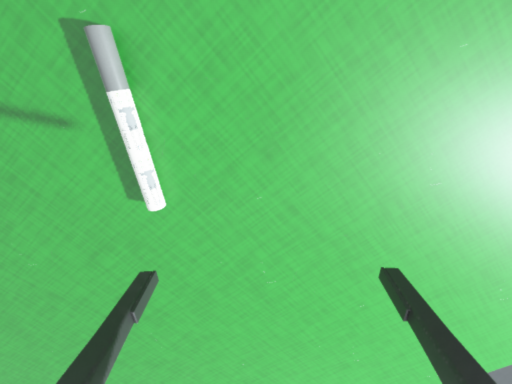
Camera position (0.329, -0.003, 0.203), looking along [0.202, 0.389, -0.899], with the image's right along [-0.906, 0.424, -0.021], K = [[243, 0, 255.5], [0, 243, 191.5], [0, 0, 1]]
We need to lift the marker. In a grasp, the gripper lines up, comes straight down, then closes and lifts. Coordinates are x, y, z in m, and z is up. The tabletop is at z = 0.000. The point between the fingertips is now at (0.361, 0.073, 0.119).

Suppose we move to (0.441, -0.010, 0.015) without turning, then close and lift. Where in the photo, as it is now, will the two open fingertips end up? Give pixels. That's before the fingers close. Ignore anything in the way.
(63, 134) and (192, 130)

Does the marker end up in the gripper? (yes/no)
no

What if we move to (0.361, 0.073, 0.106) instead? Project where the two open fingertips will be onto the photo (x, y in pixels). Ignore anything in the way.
(168, 256) and (368, 252)

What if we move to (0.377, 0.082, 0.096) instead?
(159, 264) and (336, 261)
